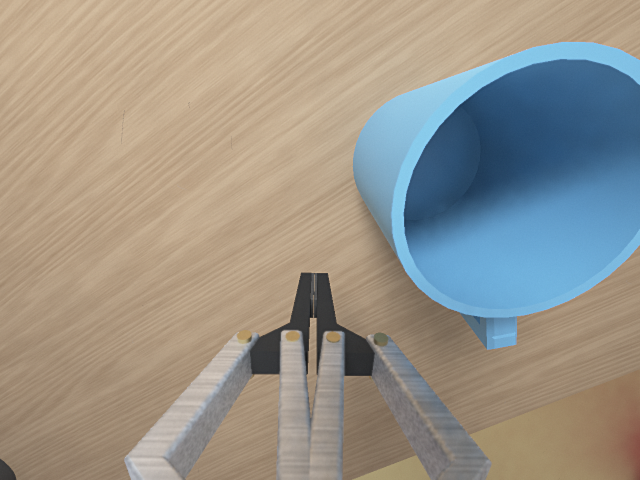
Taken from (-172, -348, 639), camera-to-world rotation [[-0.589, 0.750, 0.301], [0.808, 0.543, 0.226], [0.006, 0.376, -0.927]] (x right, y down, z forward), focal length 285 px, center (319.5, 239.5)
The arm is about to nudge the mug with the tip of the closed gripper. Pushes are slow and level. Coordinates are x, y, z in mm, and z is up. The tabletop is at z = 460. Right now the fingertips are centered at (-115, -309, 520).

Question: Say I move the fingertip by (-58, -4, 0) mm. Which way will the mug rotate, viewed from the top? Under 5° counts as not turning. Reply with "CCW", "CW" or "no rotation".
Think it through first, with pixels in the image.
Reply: The push goes from (314, 281) to (388, 176).
In the image, it goes mostly up.
The center of mass is at (447, 186). Projected to the push's height, it's at (464, 194).
The push's line passes left of the center of mass.
Pushing up, left of the center of mass, turns it clockwise.
Answer: CW

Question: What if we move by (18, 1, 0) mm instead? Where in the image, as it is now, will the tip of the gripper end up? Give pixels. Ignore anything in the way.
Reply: (294, 307)

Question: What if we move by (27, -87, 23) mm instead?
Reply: (74, 244)

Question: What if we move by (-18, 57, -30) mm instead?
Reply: (410, 284)

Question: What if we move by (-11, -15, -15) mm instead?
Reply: (303, 234)
